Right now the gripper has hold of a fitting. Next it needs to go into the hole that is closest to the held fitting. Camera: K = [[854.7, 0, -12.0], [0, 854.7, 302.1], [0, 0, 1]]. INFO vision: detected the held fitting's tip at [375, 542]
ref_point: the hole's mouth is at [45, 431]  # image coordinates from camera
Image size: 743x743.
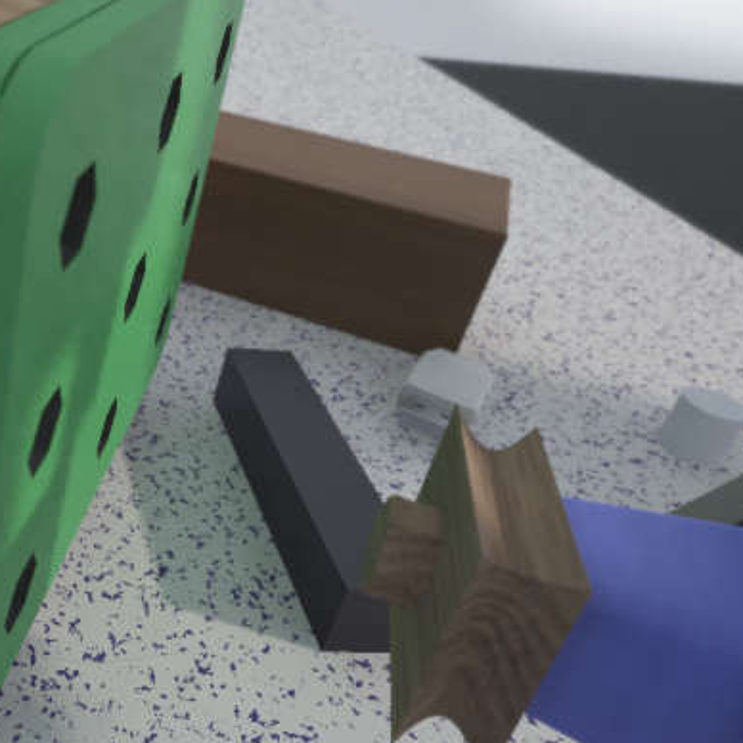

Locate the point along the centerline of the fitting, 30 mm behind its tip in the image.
[648, 636]

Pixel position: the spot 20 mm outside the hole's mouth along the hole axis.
[188, 480]

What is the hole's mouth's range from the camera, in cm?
12.0 cm

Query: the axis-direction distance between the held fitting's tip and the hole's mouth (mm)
43.9 mm

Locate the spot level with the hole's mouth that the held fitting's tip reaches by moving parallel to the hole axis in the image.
[51, 431]

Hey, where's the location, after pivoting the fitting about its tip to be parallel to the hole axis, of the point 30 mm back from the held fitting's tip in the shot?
[648, 636]

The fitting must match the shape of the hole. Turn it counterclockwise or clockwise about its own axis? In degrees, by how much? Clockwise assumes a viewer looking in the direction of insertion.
Counterclockwise, 6°

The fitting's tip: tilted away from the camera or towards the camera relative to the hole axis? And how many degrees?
0°

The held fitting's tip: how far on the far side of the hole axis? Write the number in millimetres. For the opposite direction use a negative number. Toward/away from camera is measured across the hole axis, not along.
+3.5
